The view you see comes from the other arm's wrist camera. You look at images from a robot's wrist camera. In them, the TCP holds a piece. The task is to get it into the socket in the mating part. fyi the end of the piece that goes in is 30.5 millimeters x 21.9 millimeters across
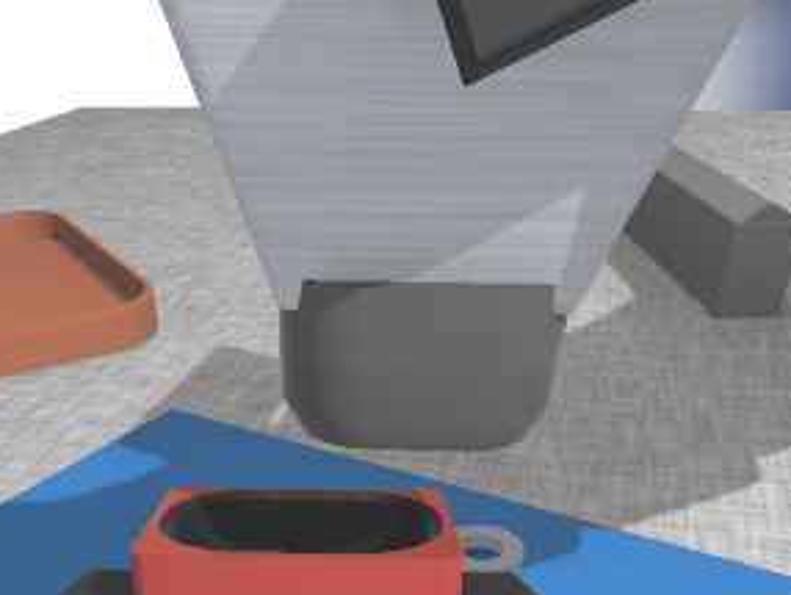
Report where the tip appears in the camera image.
(413, 414)
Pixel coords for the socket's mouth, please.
(301, 518)
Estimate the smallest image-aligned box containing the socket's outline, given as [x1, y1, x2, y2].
[167, 491, 433, 550]
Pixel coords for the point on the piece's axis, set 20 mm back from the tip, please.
(426, 229)
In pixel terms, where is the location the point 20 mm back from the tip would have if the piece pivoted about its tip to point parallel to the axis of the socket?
(422, 224)
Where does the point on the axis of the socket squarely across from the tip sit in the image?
(301, 414)
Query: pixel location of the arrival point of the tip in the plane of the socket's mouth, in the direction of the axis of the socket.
(408, 518)
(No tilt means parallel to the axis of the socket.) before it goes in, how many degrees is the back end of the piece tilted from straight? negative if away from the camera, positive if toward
+12.2°
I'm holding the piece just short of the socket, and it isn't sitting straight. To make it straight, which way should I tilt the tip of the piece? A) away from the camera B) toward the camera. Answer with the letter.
B
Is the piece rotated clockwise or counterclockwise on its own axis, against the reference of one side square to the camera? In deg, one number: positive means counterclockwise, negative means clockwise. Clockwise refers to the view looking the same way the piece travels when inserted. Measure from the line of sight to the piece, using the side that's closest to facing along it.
+3.5
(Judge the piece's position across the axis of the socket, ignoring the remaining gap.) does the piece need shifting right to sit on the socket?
no
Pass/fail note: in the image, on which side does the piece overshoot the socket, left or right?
Right
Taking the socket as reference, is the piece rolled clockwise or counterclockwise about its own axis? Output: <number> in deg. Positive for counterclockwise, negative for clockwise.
-1.4
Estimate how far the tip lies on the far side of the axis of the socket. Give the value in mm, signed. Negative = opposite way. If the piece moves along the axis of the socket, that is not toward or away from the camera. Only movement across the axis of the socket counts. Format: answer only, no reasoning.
+0.8
